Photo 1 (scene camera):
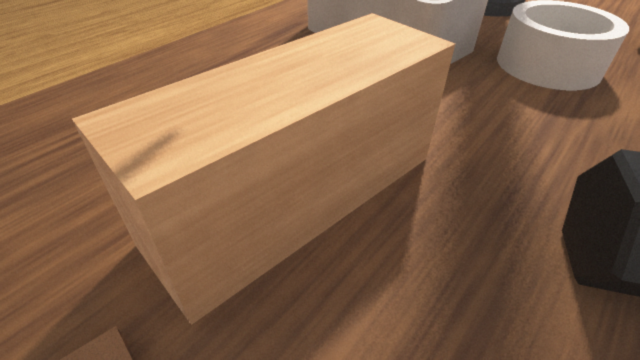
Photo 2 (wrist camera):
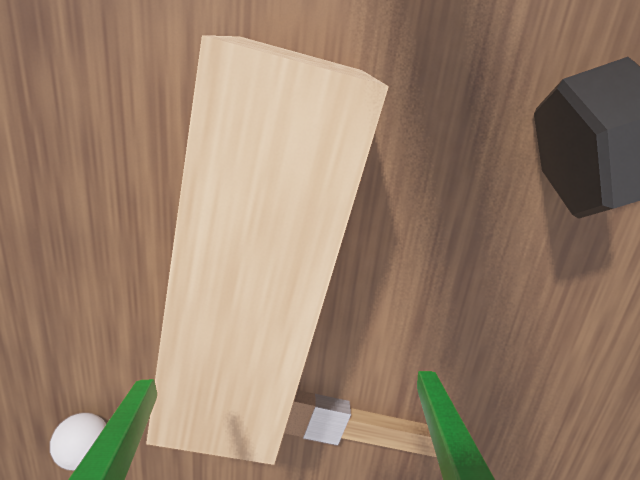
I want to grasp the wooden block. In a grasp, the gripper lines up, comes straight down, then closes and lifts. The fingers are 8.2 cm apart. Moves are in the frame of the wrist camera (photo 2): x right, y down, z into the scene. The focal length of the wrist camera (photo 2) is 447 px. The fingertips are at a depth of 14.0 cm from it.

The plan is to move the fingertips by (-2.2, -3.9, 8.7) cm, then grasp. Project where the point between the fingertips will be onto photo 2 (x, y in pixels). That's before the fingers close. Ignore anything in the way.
(257, 252)

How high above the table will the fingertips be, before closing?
4.4 cm

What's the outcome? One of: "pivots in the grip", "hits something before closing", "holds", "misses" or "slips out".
holds

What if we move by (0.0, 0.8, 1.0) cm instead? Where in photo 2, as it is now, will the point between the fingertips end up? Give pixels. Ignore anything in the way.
(289, 397)

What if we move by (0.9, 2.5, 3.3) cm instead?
(317, 420)
